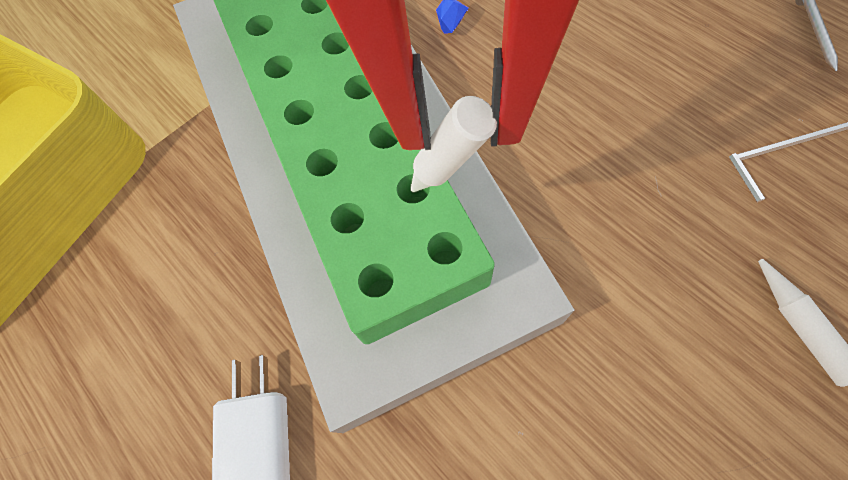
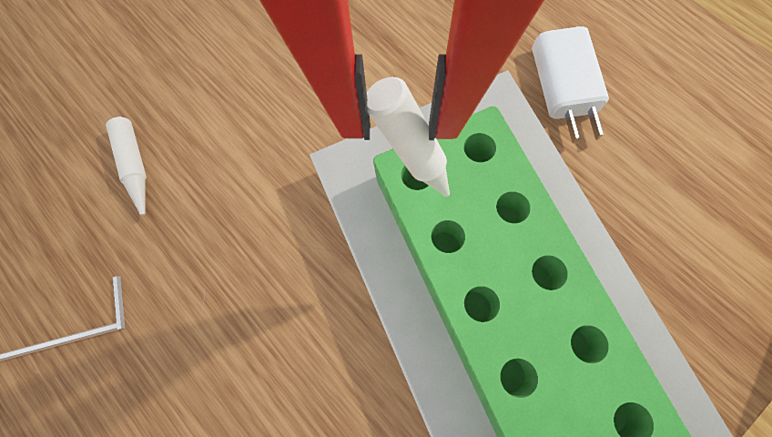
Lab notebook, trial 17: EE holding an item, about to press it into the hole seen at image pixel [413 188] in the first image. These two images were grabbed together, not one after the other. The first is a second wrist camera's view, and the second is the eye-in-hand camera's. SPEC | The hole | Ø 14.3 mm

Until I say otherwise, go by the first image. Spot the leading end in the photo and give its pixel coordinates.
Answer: [413, 189]
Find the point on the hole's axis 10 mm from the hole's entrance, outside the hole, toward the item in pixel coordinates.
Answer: [411, 176]
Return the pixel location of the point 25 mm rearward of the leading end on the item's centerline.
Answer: [434, 165]
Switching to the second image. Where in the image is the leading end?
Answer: [446, 194]
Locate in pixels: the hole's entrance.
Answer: [448, 236]
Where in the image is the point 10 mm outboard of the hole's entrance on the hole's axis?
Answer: [450, 230]
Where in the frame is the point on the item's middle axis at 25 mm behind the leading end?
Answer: [425, 160]
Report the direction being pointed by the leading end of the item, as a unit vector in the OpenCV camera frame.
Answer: [0.40, 0.41, 0.82]
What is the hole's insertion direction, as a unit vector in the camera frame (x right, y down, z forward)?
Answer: [0.05, 0.28, 0.96]
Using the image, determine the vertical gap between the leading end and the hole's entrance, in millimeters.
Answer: 20.7
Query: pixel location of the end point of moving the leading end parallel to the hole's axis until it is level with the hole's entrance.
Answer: [442, 210]
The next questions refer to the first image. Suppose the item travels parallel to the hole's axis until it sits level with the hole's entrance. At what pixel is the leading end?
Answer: [417, 212]
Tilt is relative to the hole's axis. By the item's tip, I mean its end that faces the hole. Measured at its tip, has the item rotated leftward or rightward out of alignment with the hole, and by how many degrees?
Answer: Leftward, 19°
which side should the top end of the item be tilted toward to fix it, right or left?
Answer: left
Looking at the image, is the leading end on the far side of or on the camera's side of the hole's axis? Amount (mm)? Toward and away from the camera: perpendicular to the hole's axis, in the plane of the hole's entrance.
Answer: 11.7 mm to the camera's side
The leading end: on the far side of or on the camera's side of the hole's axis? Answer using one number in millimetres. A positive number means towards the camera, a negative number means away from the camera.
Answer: 11.7
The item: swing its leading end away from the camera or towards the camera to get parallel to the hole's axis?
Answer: towards
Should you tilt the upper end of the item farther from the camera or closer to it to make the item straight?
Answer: farther
